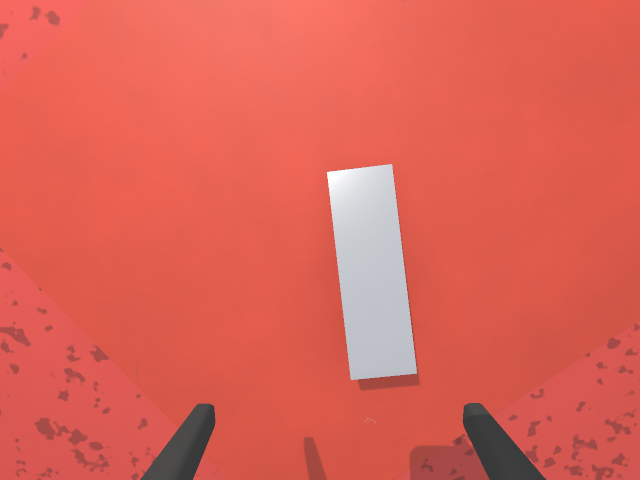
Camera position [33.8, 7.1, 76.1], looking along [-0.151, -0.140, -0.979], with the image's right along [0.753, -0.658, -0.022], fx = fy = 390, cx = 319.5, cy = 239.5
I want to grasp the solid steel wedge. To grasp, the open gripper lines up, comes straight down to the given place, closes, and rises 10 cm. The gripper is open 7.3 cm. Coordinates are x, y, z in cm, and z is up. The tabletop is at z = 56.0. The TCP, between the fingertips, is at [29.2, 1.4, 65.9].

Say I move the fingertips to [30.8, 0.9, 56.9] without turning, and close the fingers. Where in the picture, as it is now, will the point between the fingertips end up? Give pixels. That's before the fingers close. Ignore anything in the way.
[363, 290]

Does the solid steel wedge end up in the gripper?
Yes.

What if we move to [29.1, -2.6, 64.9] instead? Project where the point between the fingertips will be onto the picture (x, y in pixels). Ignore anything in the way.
[412, 478]

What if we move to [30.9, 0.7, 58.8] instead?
[371, 306]

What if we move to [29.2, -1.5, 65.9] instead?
[399, 478]

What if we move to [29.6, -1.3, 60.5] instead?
[382, 371]

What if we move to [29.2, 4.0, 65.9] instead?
[277, 351]

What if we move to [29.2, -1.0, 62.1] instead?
[375, 394]

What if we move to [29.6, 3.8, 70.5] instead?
[271, 477]
